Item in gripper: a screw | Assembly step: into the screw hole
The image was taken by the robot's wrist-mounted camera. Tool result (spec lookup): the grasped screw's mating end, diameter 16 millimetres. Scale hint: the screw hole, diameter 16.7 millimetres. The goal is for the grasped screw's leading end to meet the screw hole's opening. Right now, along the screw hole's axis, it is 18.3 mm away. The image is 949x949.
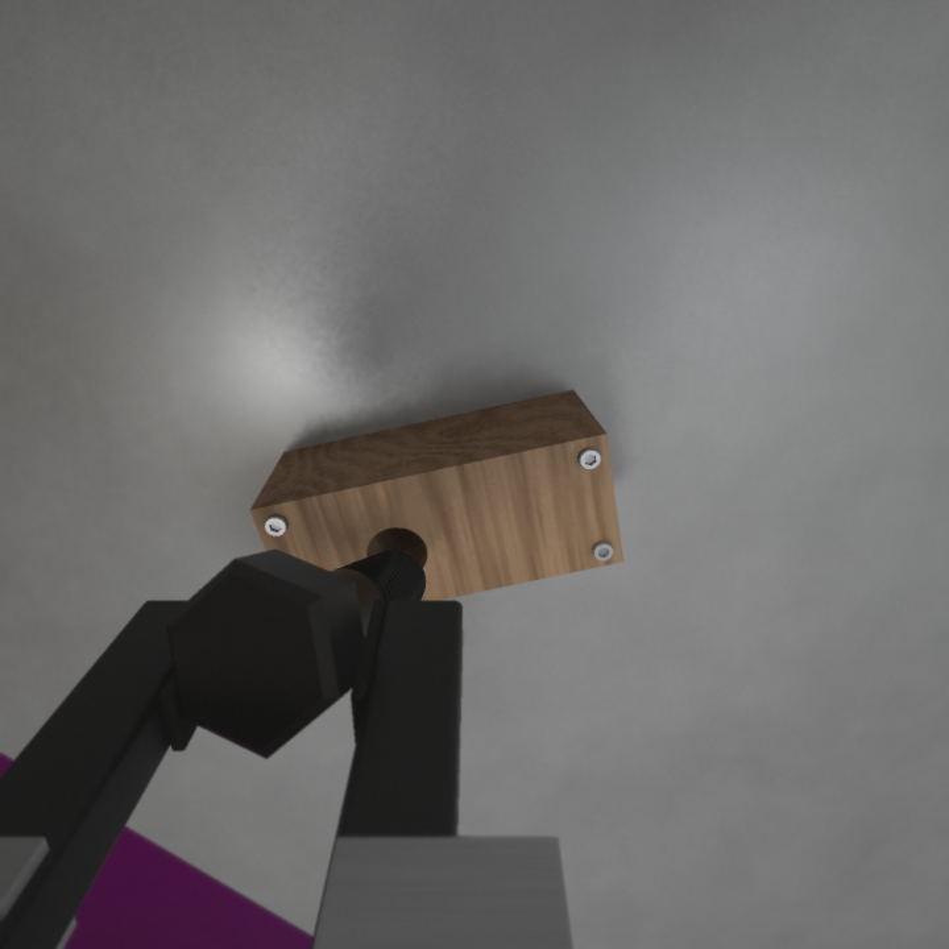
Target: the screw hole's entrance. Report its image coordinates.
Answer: [397, 554]

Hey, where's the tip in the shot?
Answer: [396, 580]

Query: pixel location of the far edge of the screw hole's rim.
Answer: [394, 580]

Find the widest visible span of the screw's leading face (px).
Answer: 59

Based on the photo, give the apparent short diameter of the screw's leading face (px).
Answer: 56

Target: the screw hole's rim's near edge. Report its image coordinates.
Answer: [399, 527]

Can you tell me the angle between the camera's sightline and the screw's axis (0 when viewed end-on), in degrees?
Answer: 20

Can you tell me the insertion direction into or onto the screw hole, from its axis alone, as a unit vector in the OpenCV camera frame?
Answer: [-0.06, -0.39, 0.92]

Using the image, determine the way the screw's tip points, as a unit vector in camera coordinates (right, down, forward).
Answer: [0.19, 0.00, 0.98]

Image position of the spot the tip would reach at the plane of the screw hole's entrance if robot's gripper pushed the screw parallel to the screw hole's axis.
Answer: [399, 544]

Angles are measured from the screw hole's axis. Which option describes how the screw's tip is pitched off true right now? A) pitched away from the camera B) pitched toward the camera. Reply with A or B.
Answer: A

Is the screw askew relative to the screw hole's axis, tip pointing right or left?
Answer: right

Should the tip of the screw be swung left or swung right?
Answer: It should be swung left.

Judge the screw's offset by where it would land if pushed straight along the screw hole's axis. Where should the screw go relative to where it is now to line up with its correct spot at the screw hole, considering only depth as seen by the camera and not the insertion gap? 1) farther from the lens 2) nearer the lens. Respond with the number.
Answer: 1

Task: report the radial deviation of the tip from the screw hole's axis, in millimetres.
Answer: 3
